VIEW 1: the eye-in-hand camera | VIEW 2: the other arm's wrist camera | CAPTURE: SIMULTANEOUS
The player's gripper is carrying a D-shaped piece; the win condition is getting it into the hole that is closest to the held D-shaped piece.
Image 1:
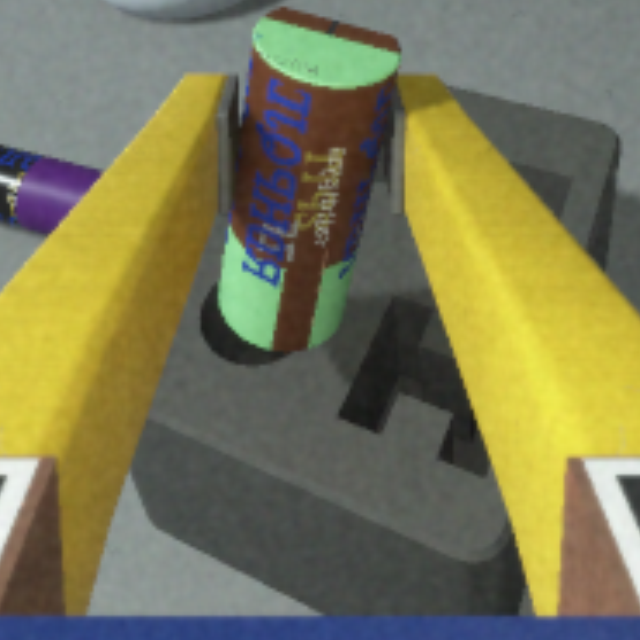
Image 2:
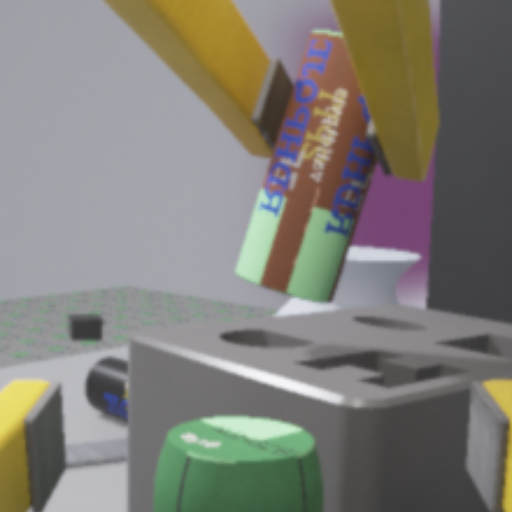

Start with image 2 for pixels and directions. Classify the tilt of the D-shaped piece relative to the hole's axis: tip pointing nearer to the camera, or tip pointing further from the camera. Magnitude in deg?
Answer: 0.5° nearer

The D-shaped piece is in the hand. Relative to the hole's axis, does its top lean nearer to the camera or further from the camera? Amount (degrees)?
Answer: 0.5° further

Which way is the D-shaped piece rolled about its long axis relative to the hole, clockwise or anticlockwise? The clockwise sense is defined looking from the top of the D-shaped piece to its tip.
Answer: anticlockwise

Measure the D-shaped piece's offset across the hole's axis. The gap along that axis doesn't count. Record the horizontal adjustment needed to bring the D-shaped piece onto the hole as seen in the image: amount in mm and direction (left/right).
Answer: 3.1 mm left

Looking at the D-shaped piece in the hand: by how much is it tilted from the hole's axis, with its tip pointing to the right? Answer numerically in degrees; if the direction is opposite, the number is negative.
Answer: -14.9

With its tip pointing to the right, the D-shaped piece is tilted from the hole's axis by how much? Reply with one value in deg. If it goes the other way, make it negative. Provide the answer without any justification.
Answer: -14.9

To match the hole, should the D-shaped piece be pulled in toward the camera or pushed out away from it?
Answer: Pushed out

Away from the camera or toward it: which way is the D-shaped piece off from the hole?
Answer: toward
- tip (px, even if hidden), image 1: (281, 299)
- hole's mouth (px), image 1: (258, 311)
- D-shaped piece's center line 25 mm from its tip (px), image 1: (300, 195)
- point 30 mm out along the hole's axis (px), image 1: (236, 208)
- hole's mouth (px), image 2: (267, 338)
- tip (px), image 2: (283, 288)
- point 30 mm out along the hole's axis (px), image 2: (273, 210)
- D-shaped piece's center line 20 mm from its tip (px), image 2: (310, 202)
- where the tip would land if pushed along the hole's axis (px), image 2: (280, 346)
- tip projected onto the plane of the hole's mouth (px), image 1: (289, 343)

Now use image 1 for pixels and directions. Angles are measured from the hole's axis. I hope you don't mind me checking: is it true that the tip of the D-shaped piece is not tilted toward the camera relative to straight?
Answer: No

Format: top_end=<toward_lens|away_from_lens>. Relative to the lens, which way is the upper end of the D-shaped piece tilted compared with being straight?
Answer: top_end=away_from_lens

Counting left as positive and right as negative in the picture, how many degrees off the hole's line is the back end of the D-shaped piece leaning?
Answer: -14.6°

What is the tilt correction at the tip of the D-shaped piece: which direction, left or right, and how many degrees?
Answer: Right, 14.6°
